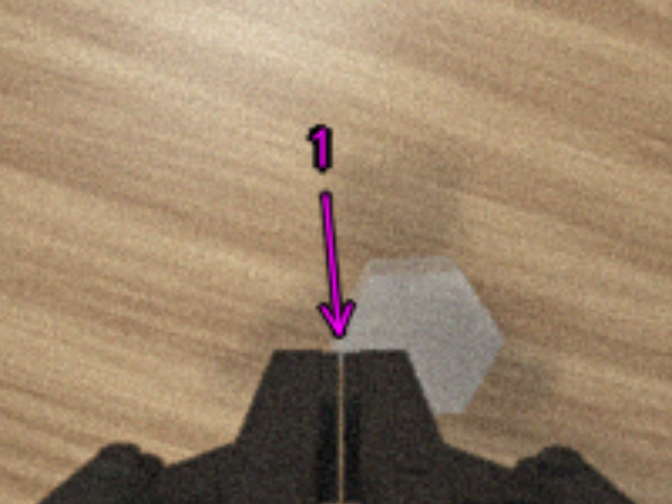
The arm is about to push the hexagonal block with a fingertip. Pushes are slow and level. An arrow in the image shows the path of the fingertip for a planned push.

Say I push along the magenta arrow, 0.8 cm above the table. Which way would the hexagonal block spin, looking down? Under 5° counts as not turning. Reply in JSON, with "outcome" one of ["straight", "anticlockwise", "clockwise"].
{"outcome": "anticlockwise"}

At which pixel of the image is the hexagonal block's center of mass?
(415, 335)

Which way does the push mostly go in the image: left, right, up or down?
down

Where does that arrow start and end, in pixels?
From (325, 195) to (339, 332)
